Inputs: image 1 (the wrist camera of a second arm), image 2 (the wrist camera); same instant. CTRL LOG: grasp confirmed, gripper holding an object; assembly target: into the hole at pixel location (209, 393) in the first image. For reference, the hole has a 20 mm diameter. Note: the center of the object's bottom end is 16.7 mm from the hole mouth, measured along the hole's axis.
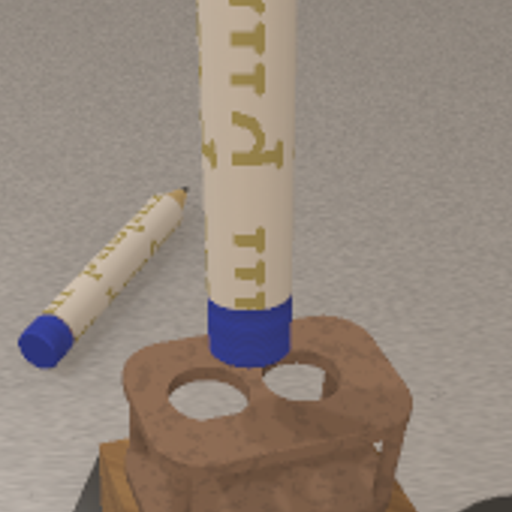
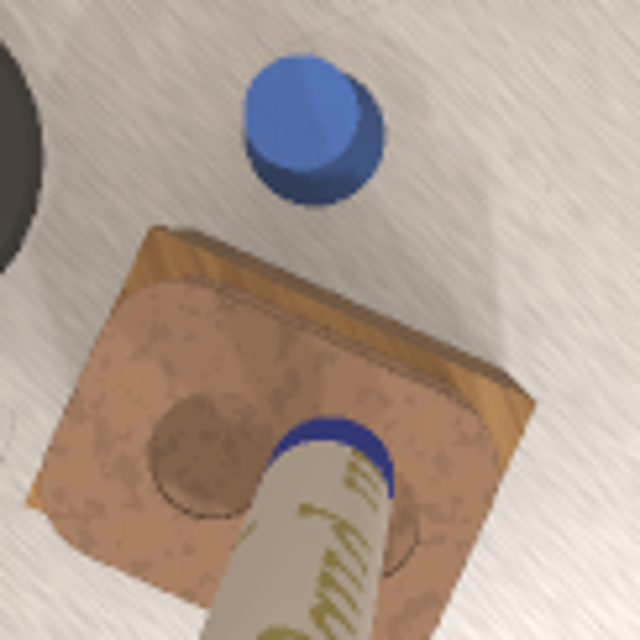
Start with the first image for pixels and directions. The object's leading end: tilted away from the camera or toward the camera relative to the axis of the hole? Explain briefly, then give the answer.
If it were straight, the object would be seen about 52° from end-on
It's seen about 61° from end-on
Its tail end leans 61 - 52 = 9° away from the camera, so its leading end points toward the camera
Final answer: toward

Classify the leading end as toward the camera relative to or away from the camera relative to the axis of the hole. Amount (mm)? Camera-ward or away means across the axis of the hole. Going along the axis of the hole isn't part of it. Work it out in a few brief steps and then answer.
Leading end at (249, 349), hole at (209, 393)
Gap along the axis ≈ 16.7 mm
Pushed straight in, it lands at (245, 405)
Its miss has a component of 9.7 px toward the camera
Scale that way ≈ 2.73 px/mm
Offset = 9.7 / 2.73 = 3.6 mm
Final answer: toward, 3.6 mm
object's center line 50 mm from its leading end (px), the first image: (248, 126)
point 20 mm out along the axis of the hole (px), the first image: (212, 325)
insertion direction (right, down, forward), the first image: [-0.06, 0.68, 0.73]
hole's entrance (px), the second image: (356, 520)
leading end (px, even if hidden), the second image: (331, 476)
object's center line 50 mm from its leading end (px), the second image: (299, 591)
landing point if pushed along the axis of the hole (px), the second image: (334, 463)
